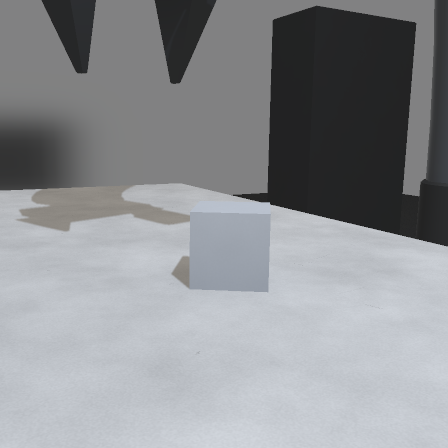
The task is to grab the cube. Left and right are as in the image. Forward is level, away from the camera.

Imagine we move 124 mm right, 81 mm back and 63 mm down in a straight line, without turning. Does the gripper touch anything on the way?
No
